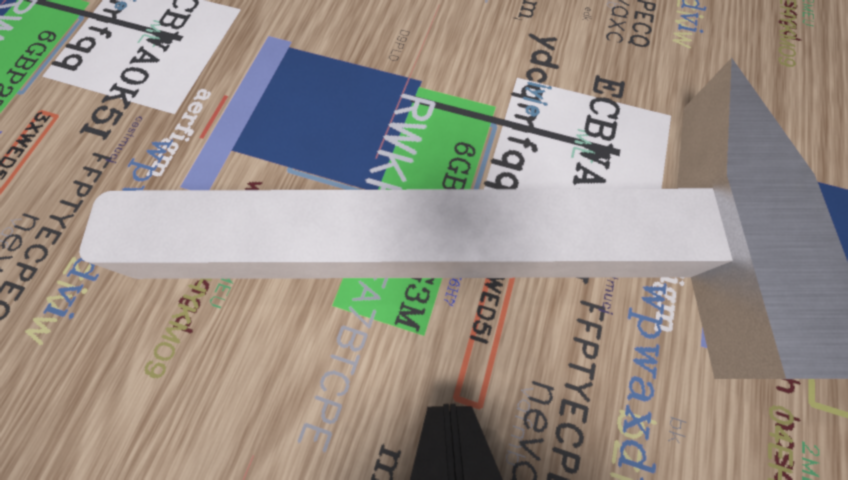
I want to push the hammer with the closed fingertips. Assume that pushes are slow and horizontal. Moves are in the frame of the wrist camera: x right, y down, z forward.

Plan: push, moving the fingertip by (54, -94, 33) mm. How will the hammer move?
It slides, and turns clockwise by about 35° (seen from above).
